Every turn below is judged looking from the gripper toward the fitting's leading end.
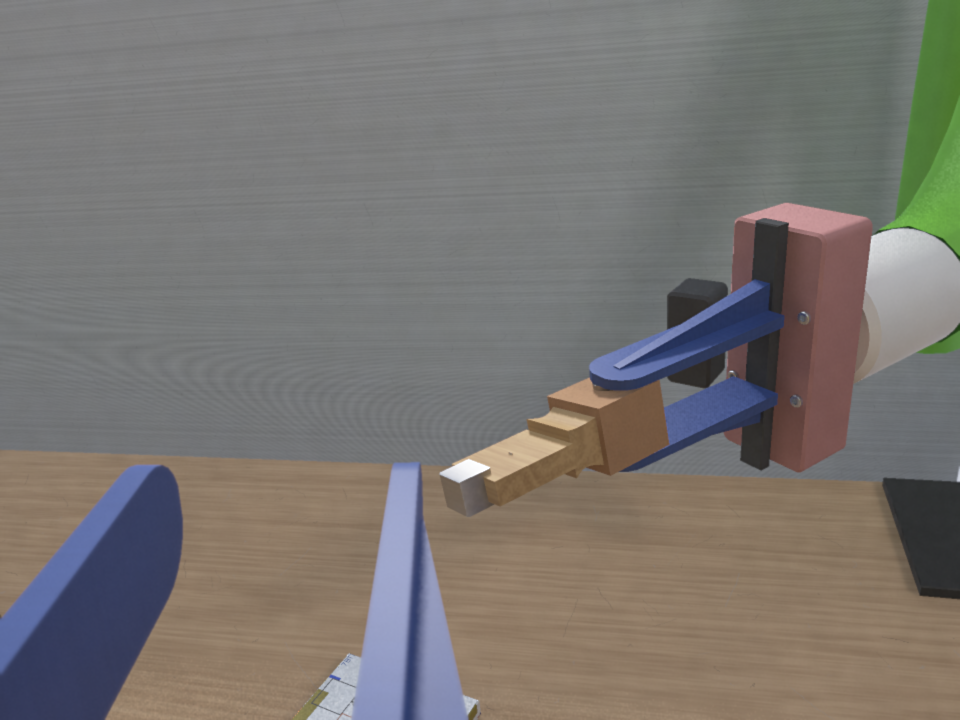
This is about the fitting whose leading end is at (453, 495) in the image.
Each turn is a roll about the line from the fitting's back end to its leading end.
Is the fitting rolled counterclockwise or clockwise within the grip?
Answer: Clockwise
